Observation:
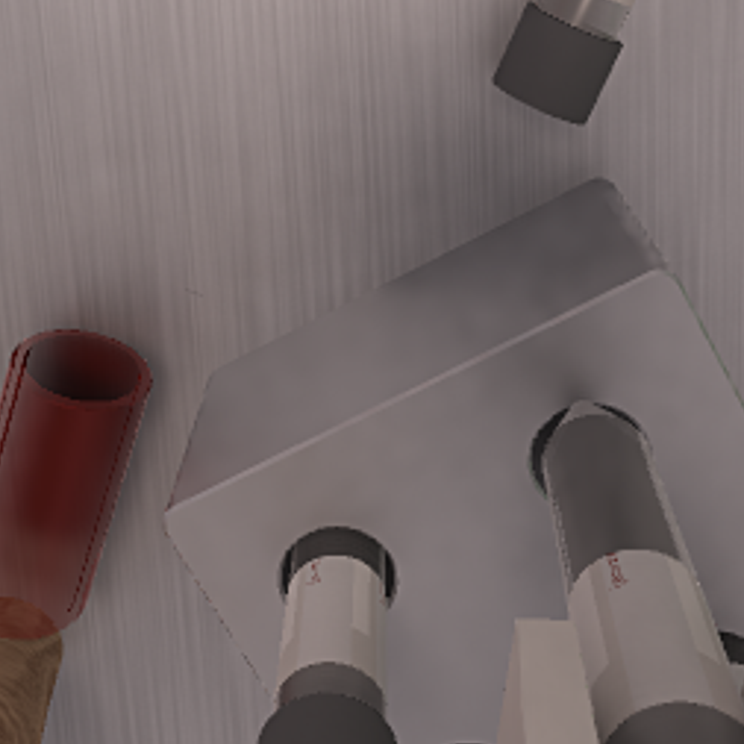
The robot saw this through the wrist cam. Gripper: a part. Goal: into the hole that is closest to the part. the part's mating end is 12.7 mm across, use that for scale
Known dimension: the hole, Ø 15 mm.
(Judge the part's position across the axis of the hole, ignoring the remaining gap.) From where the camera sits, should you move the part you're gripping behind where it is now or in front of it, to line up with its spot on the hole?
Behind
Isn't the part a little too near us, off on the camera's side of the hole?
Yes
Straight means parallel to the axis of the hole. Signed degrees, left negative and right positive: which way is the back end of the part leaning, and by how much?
-2°
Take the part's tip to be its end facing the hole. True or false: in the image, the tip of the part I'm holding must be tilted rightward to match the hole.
False
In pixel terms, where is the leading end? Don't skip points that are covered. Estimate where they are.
(583, 411)
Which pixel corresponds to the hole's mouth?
(590, 460)
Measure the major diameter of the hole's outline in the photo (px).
117 px
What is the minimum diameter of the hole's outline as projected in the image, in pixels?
105 px
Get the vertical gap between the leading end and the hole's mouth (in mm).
0.2 mm
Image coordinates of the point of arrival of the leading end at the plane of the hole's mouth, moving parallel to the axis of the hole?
(582, 410)
